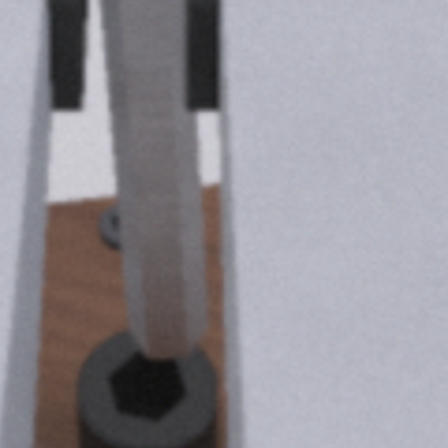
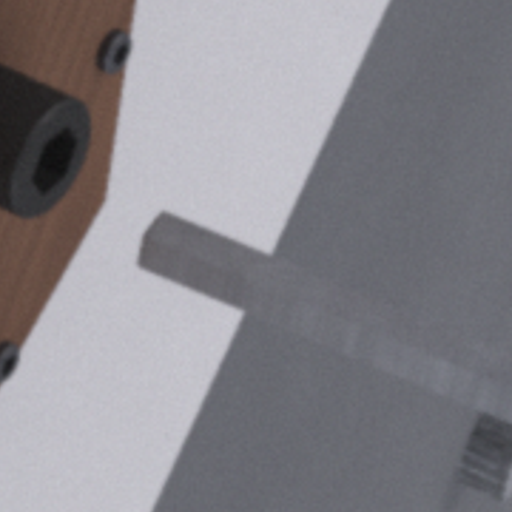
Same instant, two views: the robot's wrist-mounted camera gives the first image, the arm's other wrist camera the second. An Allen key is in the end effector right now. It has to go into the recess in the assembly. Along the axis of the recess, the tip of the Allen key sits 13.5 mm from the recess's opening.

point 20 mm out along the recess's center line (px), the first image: (146, 260)
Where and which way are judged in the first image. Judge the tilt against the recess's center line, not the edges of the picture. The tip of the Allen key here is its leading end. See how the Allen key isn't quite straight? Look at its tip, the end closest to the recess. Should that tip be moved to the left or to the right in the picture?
Left
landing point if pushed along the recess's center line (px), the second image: (35, 185)
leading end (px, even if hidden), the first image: (168, 330)
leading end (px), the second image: (153, 240)
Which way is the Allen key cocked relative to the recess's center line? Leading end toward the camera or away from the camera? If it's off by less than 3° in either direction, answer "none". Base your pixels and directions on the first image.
none
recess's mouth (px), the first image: (147, 386)
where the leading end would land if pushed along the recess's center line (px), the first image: (168, 413)
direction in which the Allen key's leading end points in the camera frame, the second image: [-0.92, -0.37, 0.11]
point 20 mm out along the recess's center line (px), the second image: (229, 241)
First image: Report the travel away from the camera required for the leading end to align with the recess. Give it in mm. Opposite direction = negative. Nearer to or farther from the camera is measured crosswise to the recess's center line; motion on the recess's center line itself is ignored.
3
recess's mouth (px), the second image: (55, 160)
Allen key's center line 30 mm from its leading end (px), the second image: (427, 354)
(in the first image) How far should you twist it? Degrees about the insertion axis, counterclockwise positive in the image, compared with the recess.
-14.4
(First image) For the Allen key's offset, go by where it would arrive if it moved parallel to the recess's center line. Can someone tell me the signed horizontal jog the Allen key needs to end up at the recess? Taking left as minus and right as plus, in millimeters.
-2 mm
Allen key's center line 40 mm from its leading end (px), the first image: (147, 34)
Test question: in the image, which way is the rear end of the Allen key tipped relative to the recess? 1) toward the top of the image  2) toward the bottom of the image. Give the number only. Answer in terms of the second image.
1
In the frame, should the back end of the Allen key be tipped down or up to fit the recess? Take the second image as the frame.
down
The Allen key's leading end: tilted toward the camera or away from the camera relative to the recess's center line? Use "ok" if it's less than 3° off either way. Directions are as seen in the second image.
ok
